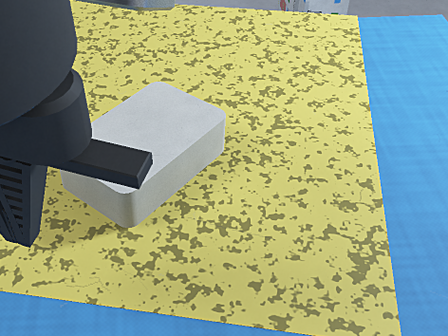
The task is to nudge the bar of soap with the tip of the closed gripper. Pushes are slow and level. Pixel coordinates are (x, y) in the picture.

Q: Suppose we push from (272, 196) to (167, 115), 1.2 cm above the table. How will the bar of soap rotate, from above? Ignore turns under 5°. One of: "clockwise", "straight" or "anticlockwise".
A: anticlockwise
